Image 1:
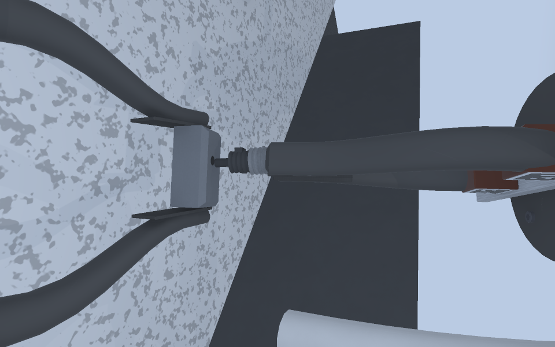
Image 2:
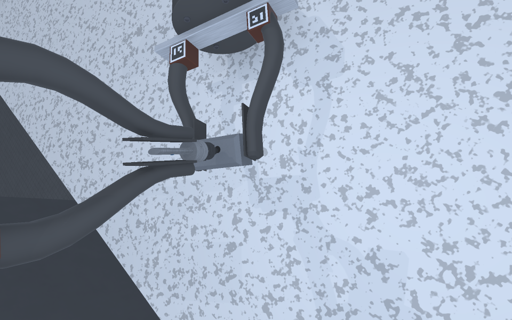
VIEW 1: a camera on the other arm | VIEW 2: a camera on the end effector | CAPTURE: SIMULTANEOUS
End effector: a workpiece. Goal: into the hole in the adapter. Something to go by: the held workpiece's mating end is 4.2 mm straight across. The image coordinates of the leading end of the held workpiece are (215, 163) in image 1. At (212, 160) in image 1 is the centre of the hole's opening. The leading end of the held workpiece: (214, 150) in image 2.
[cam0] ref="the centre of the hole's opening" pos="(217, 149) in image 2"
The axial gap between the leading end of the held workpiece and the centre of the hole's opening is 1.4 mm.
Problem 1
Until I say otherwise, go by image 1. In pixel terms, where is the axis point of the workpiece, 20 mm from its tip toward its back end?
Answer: (257, 160)
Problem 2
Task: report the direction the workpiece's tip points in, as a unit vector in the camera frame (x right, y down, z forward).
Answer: [-0.98, 0.04, 0.20]
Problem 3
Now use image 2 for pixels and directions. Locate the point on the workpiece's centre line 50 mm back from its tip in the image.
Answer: (158, 151)
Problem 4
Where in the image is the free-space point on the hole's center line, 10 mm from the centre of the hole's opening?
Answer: (207, 149)
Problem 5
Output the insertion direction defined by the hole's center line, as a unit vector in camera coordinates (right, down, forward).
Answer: [0.46, -0.03, 0.89]
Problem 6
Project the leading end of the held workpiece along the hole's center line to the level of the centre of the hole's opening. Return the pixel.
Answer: (216, 150)
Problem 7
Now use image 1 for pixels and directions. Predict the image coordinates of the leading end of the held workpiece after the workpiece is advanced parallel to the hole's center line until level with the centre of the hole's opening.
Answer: (213, 162)
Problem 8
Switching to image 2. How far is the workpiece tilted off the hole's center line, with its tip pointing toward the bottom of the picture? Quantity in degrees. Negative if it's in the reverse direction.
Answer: 0
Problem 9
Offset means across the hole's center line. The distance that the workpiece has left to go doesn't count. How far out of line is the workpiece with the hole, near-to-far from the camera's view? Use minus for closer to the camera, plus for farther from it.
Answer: +1 mm
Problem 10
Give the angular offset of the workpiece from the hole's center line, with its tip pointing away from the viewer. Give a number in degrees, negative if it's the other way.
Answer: 3
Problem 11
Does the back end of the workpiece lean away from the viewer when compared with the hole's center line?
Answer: No
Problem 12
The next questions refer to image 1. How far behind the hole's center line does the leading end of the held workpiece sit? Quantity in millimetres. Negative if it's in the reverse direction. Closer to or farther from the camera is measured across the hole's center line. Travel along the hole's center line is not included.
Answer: 1
